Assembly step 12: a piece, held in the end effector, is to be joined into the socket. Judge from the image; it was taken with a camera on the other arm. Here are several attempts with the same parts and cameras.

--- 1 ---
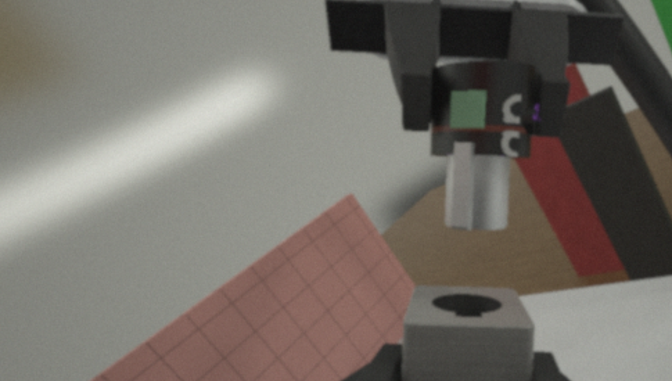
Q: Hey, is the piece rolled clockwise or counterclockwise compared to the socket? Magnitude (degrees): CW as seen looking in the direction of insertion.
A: clockwise, 25°
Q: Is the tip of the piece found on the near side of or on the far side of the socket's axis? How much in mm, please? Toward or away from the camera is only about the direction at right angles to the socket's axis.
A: far side, 3.3 mm

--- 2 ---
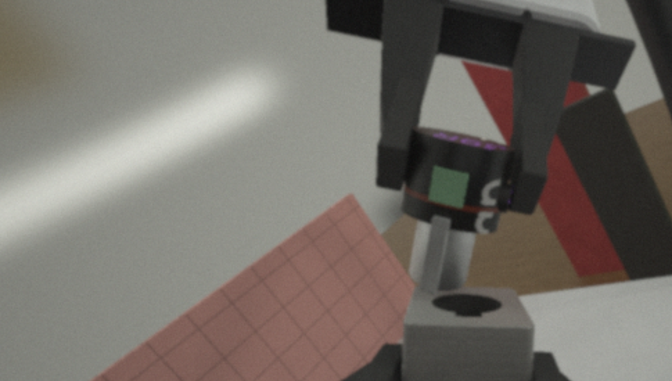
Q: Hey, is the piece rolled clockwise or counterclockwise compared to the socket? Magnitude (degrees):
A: clockwise, 12°
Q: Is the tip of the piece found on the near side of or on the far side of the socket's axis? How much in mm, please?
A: far side, 12.0 mm

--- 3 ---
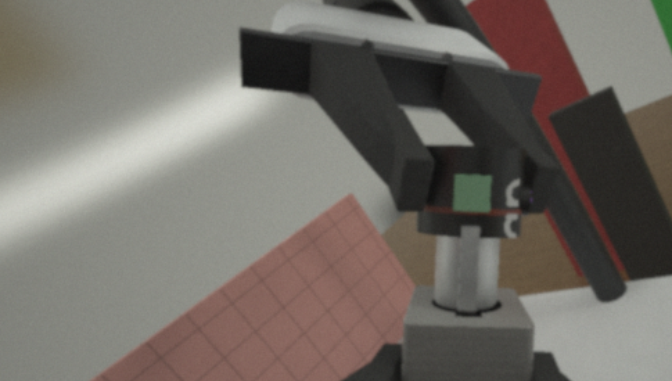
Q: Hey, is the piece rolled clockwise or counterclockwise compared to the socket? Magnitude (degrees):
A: 0°
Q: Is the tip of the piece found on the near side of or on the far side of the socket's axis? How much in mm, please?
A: far side, 0.7 mm

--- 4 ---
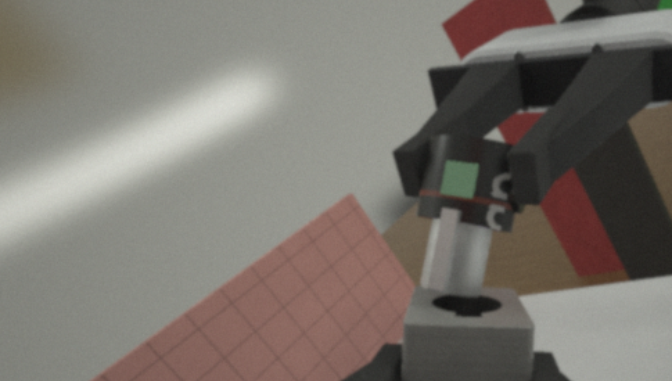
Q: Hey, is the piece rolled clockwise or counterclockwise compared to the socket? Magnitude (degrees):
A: clockwise, 22°
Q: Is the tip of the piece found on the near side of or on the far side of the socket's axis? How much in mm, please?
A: far side, 2.9 mm

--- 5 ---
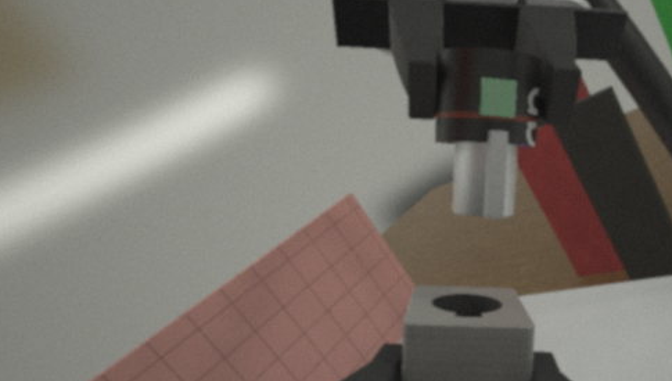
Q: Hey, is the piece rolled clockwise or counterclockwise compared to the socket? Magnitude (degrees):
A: counterclockwise, 12°
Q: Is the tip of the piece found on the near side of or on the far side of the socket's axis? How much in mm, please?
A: far side, 5.1 mm

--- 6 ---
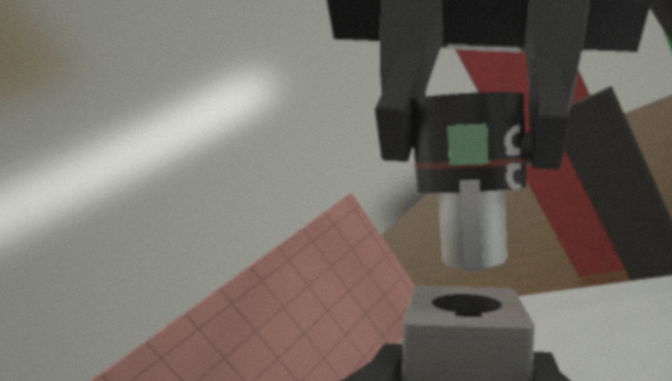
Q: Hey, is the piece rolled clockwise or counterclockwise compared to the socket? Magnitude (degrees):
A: clockwise, 4°
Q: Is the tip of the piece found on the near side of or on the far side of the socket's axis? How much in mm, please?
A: near side, 3.2 mm

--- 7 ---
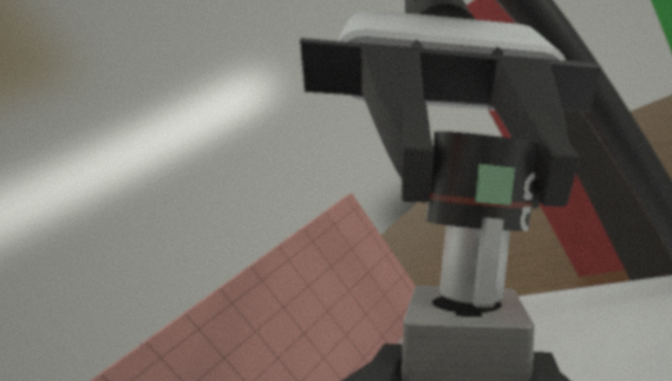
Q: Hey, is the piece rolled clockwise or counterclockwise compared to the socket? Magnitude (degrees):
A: counterclockwise, 16°
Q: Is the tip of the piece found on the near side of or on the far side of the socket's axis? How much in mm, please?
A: near side, 1.7 mm

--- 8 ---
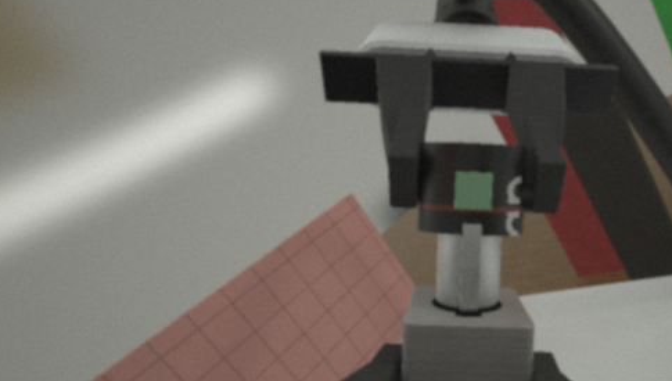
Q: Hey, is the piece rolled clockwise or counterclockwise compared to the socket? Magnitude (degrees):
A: 0°
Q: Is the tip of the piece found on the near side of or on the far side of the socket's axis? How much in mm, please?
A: 0.0 mm
